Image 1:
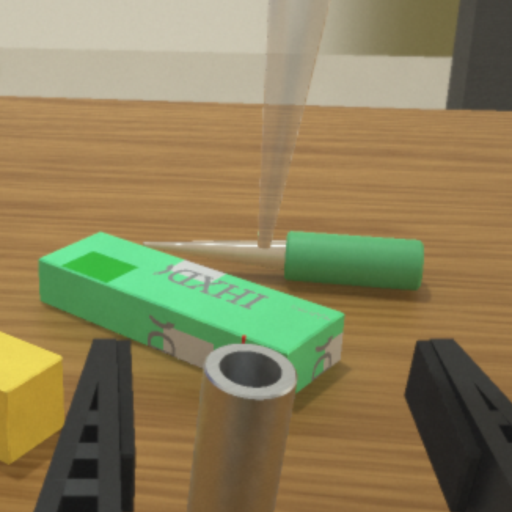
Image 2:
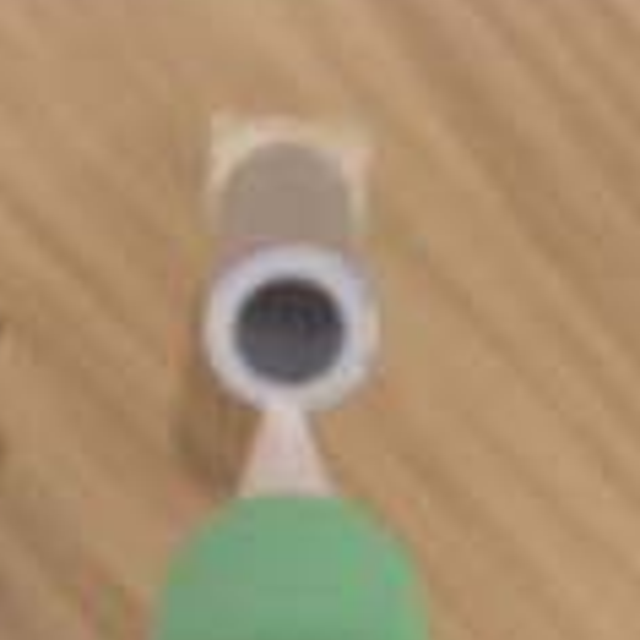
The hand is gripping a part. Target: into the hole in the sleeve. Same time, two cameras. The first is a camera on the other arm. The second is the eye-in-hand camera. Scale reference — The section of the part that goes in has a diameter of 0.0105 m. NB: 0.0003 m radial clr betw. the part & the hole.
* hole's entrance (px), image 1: (250, 368)
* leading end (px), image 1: (263, 246)
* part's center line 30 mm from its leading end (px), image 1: (289, 69)
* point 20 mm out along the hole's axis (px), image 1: (264, 270)
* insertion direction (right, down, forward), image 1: [-0.04, 0.88, 0.48]
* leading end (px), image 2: (282, 398)
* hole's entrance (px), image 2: (289, 331)
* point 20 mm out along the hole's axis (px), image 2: (290, 388)
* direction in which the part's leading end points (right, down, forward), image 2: [-0.06, -0.28, 0.96]
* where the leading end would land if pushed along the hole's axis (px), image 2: (281, 327)
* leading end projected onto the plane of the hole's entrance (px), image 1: (246, 369)
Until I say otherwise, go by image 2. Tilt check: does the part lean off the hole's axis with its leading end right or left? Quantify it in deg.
0 degrees
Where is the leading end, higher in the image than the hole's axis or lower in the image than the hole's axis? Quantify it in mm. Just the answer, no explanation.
higher, 0.4 mm
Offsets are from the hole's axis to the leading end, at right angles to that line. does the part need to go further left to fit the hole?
no
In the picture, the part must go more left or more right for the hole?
More right
